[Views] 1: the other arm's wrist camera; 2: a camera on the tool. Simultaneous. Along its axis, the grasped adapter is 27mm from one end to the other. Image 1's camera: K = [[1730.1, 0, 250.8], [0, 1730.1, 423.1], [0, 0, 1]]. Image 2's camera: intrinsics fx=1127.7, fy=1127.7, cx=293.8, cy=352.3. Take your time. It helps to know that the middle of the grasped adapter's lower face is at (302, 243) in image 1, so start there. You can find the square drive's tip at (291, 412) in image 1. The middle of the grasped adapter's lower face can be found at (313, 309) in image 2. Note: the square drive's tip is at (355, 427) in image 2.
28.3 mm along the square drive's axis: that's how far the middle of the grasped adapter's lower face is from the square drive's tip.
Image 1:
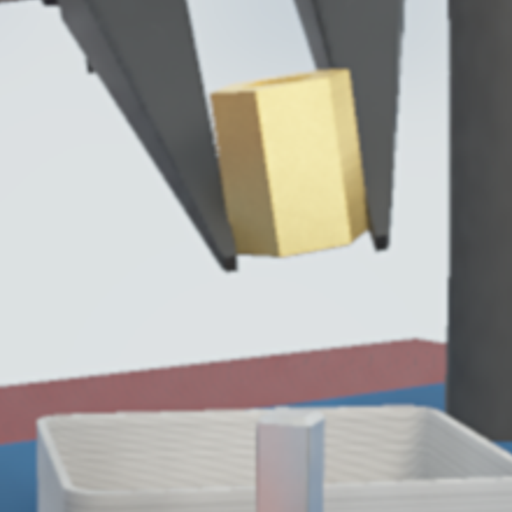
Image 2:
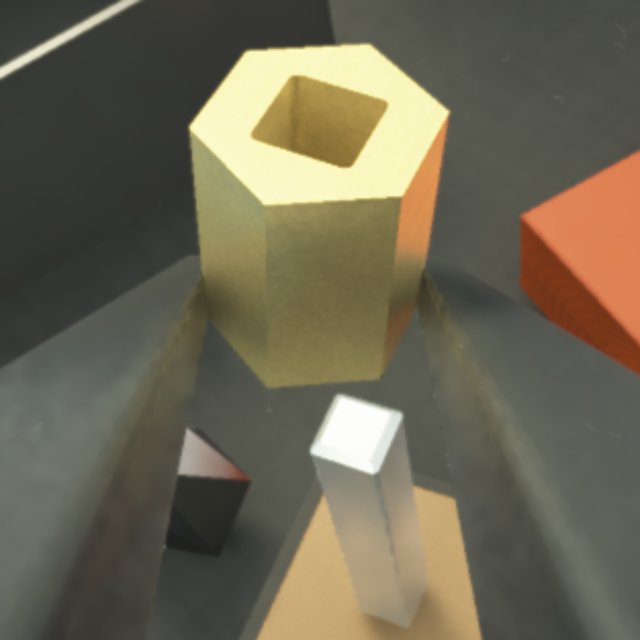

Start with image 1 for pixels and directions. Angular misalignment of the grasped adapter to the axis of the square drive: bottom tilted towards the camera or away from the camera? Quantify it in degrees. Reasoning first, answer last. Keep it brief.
If it were straight, the grasped adapter would be seen about 85° from end-on
It's seen about 80° from end-on
Its back end leans 85 - 80 = 5° towards the camera, so its bottom points away from the camera
Answer: away, 5 degrees
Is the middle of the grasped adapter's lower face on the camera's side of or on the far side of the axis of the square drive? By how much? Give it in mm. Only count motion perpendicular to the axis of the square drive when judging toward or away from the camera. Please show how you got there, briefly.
Image 1: bottom at (302, 243), square drive at (291, 412)
Image 2: bottom at (313, 309), square drive at (355, 427)
Let g be the gap along the axis, d the offset away from image 1's camera, and s the offset to the right in image 1
s ≈ 1.4 mm
In image 1 it looks 28.0 mm out along the axis: 0.98 g + 0.19 d = 28.0
In image 2 it looks 13.5 mm out along the axis: 0.5 g - 0.83 d + 0.24 s = 13.5
Solving: g = 28.3 mm, d = 1.2 mm
Answer: far side, 1.2 mm
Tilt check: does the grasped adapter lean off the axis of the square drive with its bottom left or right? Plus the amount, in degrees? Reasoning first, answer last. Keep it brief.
Bottom at (302, 243)
20 mm back along its center line: (284, 123)
If it were straight, that would be at (304, 121)
The difference has a component of 19.2 px left
At about 6.13 px/mm, that's 19.2 / 6.13 = 3.1 mm
Its back end leans asin(3.1 / 20) = 9° that way, so its bottom points right
Answer: right, 9 degrees
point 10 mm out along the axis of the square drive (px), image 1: (292, 353)
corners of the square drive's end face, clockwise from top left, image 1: (261, 414), (276, 406), (320, 409), (306, 417)
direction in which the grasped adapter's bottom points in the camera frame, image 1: [0.15, 0.95, 0.27]
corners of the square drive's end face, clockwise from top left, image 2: (339, 394), (394, 411), (372, 462), (315, 444)
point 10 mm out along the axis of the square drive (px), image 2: (346, 388)
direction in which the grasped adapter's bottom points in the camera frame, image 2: [-0.01, 0.60, 0.80]
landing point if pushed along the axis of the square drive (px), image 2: (344, 435)
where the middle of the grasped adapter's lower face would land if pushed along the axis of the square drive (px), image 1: (299, 410)
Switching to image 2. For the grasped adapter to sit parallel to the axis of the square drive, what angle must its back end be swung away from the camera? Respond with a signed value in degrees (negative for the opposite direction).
-2
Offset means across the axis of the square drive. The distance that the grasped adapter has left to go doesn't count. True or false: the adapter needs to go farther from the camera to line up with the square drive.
True
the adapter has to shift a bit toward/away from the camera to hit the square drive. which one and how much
away, 0.7 mm
